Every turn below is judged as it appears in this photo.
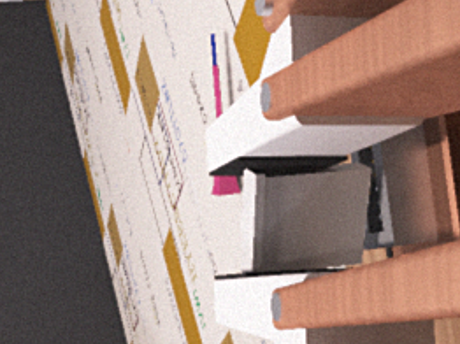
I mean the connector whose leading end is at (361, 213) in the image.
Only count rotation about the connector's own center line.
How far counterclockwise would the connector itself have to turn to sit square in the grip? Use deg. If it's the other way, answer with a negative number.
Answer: +23
